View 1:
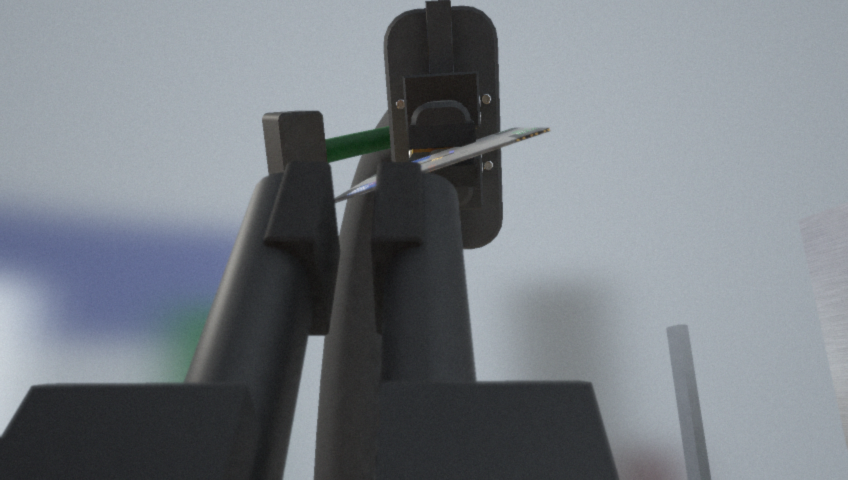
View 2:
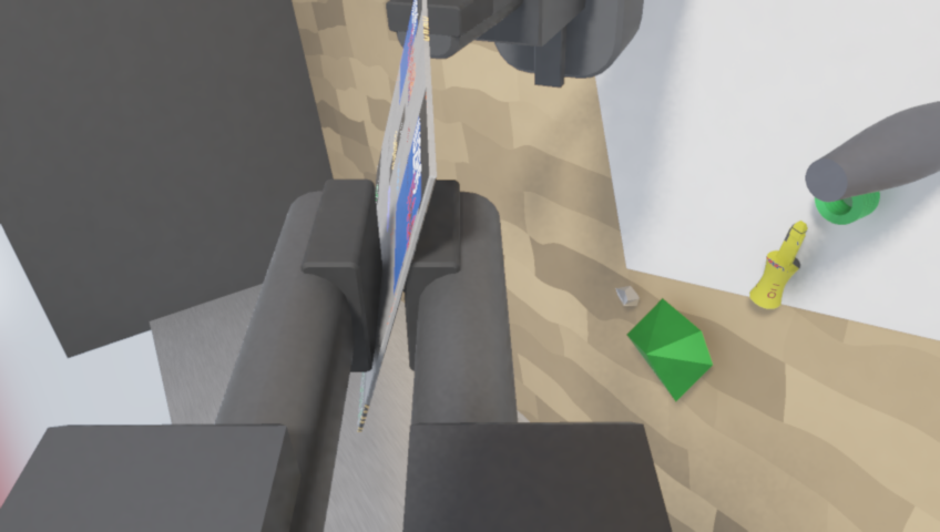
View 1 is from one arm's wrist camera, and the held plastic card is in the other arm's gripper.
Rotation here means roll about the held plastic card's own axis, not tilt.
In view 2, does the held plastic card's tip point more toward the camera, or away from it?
away
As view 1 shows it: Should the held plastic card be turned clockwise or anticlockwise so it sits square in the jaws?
clockwise
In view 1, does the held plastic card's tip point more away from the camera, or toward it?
toward
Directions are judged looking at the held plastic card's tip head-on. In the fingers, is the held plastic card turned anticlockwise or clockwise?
anticlockwise
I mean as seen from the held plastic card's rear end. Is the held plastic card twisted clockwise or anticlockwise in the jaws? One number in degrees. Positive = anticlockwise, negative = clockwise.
-15
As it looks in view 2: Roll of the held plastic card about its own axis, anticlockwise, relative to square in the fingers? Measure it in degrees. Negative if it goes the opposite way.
-15
